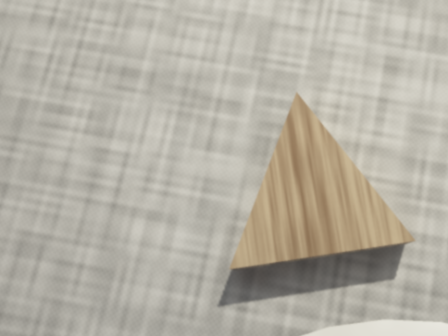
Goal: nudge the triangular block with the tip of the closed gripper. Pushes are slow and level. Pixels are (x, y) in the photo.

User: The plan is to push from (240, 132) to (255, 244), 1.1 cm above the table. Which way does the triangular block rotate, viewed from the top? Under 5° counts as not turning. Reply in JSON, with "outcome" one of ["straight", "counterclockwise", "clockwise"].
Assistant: {"outcome": "counterclockwise"}
